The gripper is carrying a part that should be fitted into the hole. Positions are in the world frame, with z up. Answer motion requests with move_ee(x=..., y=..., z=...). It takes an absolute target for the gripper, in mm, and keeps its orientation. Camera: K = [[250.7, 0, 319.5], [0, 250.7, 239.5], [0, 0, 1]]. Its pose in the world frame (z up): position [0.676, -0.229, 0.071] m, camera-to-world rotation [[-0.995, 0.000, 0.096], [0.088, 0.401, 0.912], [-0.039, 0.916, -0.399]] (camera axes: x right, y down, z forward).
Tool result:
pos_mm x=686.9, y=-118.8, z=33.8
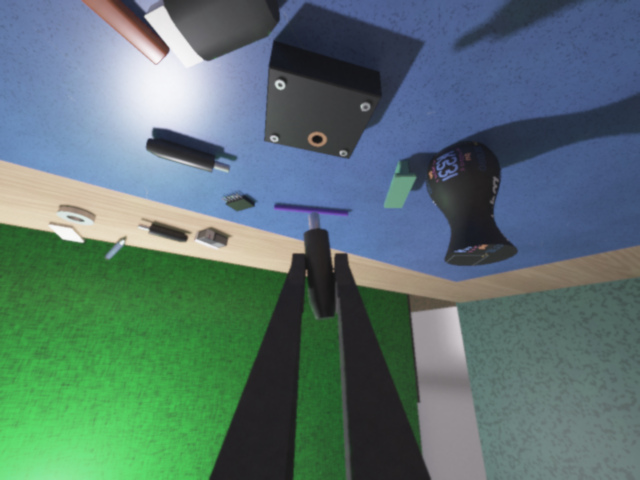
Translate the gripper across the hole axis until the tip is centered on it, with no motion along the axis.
move_ee(x=686.1, y=-126.0, z=33.8)
